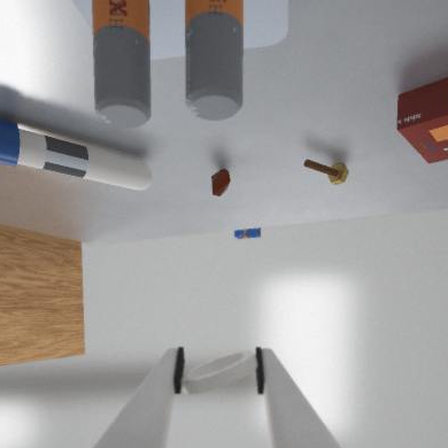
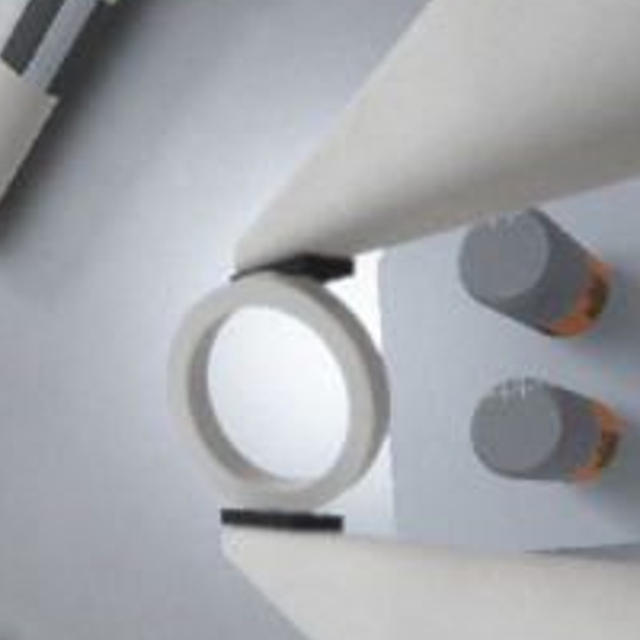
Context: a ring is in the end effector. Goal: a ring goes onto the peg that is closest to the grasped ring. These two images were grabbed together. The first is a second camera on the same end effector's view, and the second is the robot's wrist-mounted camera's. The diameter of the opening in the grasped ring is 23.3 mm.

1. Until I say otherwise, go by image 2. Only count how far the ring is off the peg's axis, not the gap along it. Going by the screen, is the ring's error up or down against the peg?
The error is down on the screen.
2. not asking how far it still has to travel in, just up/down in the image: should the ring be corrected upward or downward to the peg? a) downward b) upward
b
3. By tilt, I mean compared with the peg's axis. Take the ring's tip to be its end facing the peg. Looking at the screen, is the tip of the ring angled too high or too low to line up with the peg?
Too high
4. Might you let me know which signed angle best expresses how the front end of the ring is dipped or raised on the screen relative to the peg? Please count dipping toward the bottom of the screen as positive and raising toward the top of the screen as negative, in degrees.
-21°
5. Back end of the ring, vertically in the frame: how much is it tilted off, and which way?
21°, down
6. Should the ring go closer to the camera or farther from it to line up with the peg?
Closer
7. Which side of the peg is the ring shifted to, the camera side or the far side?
The far side, 4 mm.
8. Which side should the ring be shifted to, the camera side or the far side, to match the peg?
The camera side, 4 mm.
